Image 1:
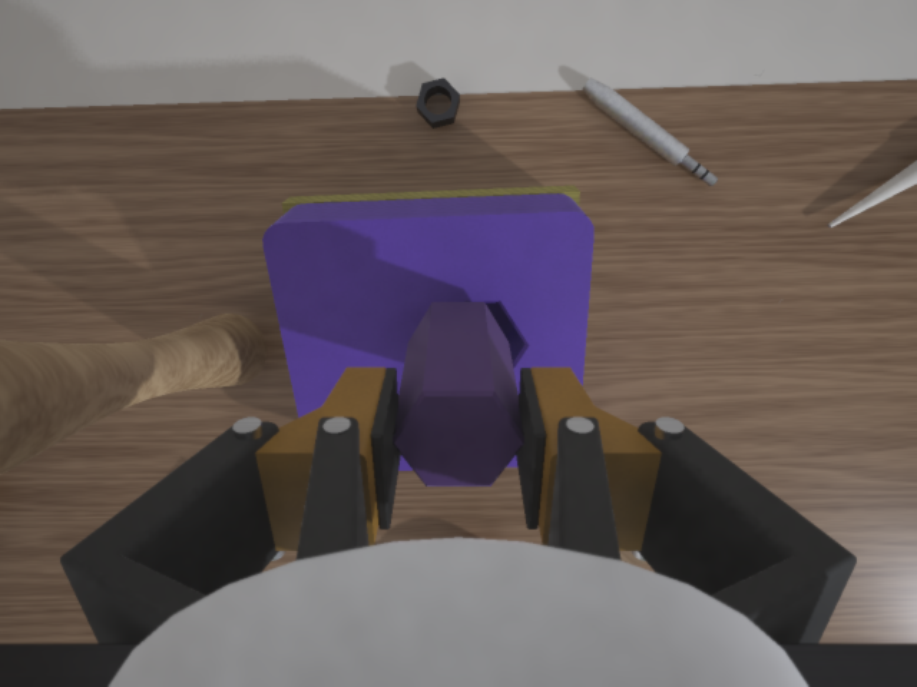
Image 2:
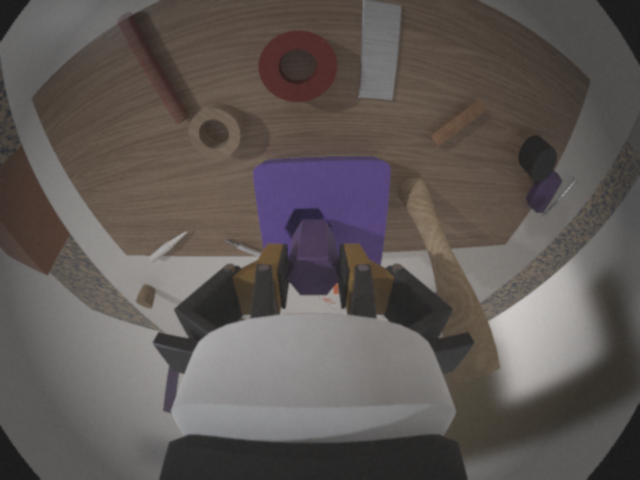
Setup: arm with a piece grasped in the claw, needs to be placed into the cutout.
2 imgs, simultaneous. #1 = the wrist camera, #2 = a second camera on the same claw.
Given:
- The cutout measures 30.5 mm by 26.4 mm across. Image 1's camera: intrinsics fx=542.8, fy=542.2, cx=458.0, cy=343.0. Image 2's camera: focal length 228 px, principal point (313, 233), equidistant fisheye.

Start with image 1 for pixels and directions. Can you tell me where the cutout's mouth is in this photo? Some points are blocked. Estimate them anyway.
(471, 347)

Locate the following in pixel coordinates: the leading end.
(458, 341)

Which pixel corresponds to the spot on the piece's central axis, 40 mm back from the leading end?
(458, 427)

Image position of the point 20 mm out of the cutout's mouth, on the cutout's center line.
(473, 384)

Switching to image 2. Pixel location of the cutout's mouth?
(307, 227)

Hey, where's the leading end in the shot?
(313, 235)

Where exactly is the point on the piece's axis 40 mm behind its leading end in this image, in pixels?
(313, 272)

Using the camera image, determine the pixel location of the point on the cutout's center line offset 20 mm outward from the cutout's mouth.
(307, 242)

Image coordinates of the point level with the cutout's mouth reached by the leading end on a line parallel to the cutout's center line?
(313, 233)

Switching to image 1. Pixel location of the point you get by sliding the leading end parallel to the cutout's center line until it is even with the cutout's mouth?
(458, 335)

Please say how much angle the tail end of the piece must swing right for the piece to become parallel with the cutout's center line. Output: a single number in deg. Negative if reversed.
0

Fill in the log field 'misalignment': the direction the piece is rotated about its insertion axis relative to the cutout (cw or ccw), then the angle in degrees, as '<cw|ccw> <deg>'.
cw 2

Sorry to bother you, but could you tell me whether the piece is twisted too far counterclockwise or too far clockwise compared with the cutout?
Clockwise

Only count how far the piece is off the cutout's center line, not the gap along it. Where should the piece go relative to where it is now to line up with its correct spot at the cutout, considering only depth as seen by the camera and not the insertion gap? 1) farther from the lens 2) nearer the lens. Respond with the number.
1

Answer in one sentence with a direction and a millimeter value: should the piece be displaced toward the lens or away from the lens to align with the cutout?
It should be displaced 4 mm away from the lens.

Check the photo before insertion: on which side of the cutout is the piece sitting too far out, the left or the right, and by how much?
The left, 4 mm

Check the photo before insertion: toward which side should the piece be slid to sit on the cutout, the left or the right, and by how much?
The right, 4 mm
